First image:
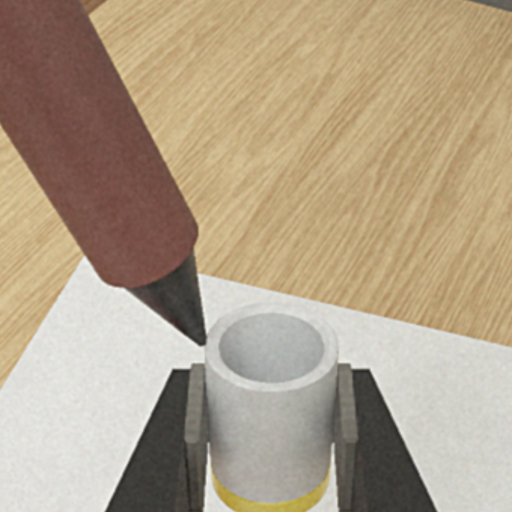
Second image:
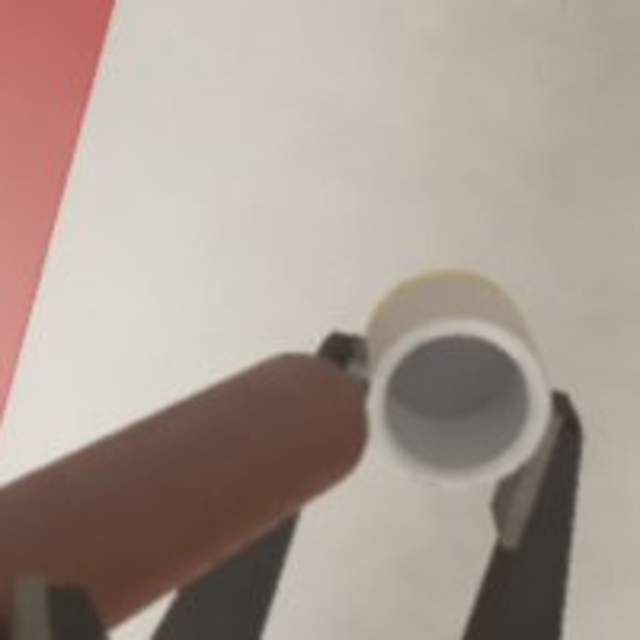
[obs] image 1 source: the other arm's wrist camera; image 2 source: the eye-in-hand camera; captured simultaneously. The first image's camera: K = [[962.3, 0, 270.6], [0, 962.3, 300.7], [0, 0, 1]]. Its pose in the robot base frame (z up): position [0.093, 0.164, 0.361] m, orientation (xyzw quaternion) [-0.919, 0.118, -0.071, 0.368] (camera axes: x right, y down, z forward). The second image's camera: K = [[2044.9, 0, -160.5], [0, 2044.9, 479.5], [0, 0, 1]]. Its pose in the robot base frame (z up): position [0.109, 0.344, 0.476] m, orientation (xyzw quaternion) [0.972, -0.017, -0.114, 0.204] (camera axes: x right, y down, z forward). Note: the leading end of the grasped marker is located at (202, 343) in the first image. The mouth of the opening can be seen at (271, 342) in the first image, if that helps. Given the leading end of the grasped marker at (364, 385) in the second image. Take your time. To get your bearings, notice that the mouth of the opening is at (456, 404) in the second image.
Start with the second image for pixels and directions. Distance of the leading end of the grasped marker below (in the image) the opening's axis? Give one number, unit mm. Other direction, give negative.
-2
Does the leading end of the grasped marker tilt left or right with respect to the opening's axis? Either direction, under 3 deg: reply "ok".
Right
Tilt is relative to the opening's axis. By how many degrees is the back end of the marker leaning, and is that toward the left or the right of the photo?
21°, toward the left.
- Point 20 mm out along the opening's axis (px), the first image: (272, 233)
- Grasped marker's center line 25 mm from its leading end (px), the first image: (130, 219)
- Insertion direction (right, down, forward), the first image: [-0.01, 0.78, 0.63]
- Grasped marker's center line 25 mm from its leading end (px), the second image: (280, 433)
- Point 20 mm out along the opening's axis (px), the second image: (467, 451)
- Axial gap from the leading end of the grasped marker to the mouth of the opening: 0 mm
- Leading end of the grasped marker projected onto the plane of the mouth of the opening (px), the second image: (364, 385)
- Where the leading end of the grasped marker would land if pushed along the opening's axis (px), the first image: (202, 345)
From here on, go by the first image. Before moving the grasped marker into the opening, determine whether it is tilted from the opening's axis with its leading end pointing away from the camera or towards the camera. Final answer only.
Away
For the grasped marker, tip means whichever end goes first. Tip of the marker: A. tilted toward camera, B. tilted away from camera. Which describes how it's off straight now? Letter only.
B
